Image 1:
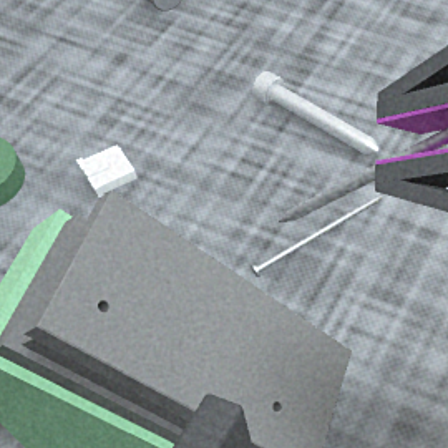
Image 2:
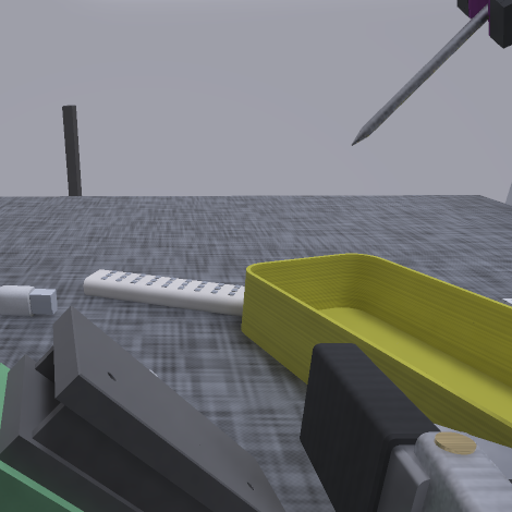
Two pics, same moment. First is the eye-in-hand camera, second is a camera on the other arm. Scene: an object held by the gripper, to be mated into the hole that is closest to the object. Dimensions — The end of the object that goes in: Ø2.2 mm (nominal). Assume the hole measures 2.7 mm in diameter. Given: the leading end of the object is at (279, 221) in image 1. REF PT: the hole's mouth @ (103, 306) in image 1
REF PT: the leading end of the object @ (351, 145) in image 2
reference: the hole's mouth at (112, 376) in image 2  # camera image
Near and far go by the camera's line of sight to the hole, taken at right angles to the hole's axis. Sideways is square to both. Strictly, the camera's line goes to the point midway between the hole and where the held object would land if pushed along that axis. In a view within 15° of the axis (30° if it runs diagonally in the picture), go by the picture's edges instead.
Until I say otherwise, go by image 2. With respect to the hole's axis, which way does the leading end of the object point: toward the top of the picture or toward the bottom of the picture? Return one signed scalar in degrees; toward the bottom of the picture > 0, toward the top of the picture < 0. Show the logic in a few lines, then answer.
Leading end at (351, 145)
30 mm back along its center line: (480, 18)
If it were straight, that would be at (480, 18)
The difference has a component of 0.0 px toward the top of the picture
At about 5.42 px/mm, that's 0.0 / 5.42 = 0.0 mm
Its back end leans asin(0.0 / 30) = 0° that way
So: 0
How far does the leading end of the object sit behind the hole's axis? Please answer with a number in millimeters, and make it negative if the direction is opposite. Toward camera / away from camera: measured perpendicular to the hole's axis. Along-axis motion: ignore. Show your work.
Image 2: leading end at (351, 145), hole at (112, 376)
Image 1: leading end at (279, 221), hole at (103, 306)
Let g be the gap along the axis, d the offset away from image 2's camera, and s the offset downward in image 2
s ≈ 0.7 mm
In image 2 it looks 66.2 mm out along the axis: 0.96 g + 0.27 d = 66.2
In image 1 it looks 33.1 mm out along the axis: 0.49 g + 0.86 d + 0.12 s = 33.1
Solving: g = 69.3 mm, d = -1.1 mm
So: -1.1
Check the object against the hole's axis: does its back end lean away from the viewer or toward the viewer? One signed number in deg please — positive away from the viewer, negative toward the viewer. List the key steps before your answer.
If it were straight, the object would be seen about 107° from end-on
It's seen about 107° from end-on
Its back end leans 107 - 107 = 0°
So: 0
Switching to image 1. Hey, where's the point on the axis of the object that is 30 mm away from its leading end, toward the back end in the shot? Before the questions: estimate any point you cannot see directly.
(394, 163)
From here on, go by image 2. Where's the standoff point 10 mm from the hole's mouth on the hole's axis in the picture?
(142, 347)
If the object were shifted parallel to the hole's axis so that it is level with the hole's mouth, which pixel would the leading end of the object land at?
(113, 380)
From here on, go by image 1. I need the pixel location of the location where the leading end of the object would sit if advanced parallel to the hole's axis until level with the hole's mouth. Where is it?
(101, 312)
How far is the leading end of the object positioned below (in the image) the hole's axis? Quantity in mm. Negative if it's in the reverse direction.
0.9
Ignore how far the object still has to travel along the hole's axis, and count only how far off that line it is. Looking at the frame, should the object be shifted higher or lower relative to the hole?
Higher
